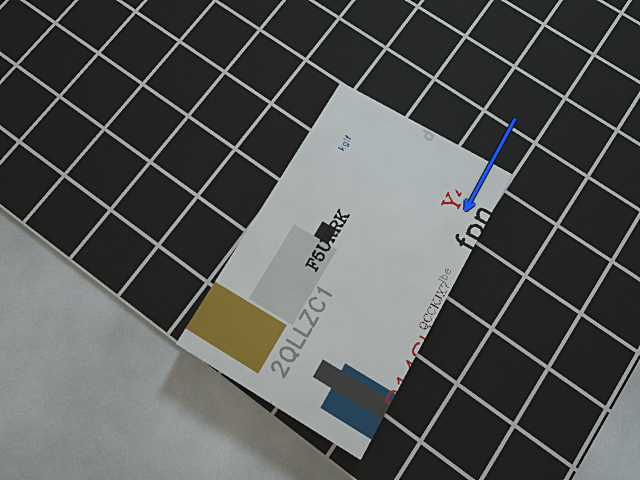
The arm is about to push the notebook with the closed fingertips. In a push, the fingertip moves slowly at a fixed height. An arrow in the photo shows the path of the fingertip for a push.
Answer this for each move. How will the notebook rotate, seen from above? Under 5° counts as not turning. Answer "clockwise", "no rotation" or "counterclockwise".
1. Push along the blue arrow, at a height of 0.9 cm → clockwise
